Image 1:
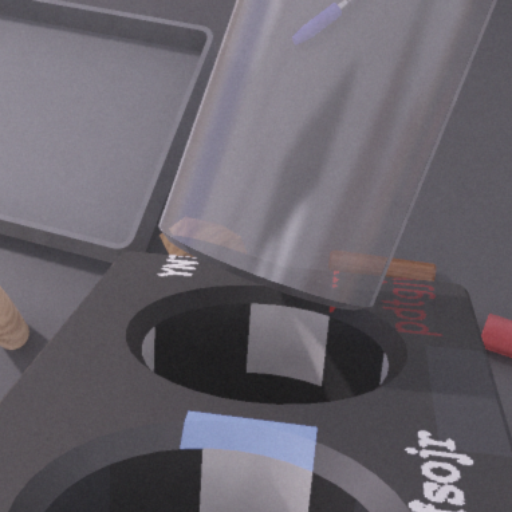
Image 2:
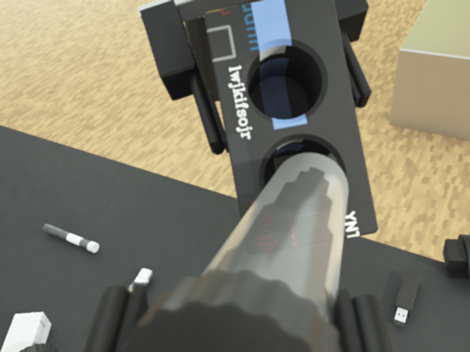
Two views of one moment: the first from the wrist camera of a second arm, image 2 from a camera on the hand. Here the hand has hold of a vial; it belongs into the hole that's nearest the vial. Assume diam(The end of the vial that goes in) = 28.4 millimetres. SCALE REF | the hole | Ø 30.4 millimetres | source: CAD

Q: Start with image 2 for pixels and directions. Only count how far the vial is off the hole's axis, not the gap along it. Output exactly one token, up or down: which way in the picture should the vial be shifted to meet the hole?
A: up
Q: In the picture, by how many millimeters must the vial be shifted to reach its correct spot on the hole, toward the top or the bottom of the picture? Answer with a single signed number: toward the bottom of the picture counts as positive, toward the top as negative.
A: -4.7 mm
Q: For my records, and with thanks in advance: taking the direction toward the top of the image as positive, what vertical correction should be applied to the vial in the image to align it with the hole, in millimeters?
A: +4.7 mm
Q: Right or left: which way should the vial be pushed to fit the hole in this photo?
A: It should be pushed to the left.
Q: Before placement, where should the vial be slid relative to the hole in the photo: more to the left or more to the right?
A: It should be slid more to the left.
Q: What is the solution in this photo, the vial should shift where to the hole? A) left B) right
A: A
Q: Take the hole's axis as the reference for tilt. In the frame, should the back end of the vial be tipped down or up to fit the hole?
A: up
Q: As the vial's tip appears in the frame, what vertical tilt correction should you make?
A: Tip tilted down
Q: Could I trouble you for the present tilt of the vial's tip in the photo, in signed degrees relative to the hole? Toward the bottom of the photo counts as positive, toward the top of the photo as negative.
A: -16.4°
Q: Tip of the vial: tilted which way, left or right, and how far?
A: 12.3° to the right
